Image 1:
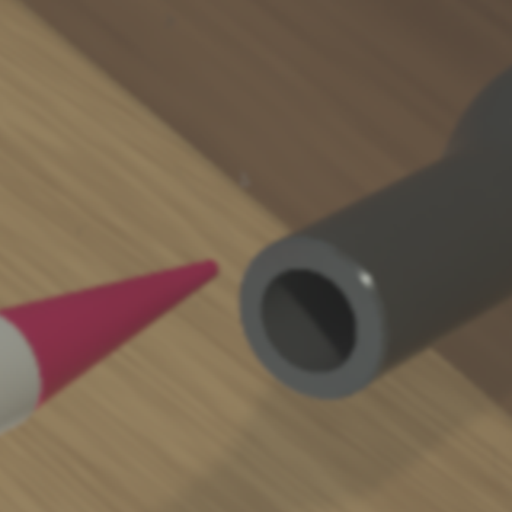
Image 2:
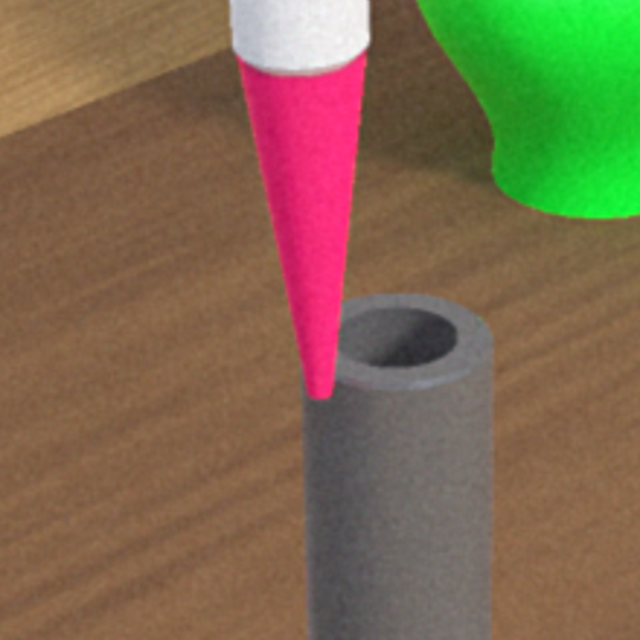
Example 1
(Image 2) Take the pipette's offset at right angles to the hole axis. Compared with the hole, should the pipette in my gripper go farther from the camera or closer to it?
It should go farther from the camera.

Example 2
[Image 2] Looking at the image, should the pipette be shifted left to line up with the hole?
No
